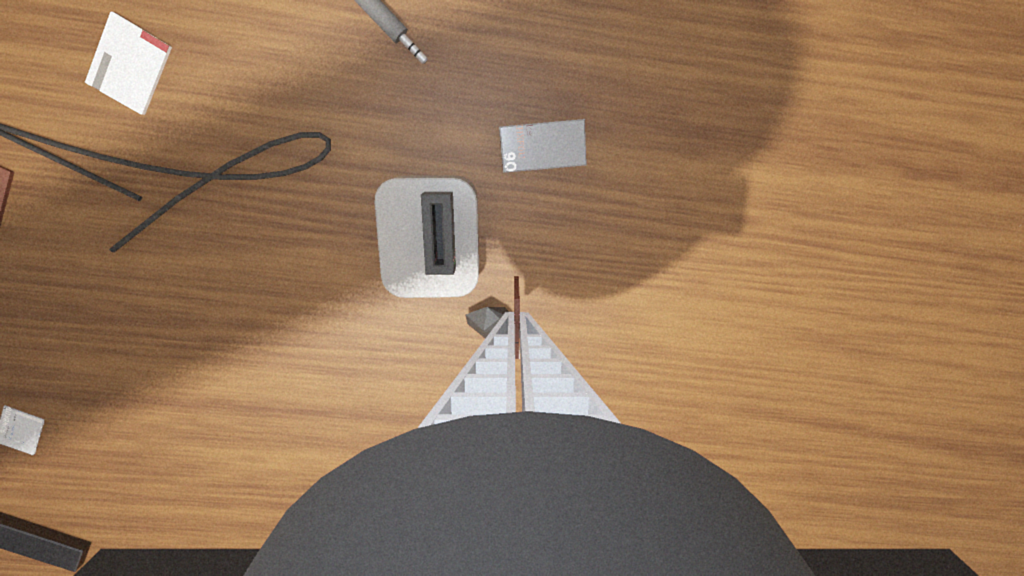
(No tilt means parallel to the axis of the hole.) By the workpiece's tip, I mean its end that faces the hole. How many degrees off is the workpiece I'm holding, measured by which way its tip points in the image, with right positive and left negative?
2.9°
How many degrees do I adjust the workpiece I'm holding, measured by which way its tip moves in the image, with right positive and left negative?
-2.9°
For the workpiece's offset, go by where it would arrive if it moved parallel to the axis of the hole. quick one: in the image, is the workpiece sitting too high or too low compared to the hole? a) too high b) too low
b
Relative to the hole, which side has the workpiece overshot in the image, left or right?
Right
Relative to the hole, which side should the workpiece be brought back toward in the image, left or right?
Left
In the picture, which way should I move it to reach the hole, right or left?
left
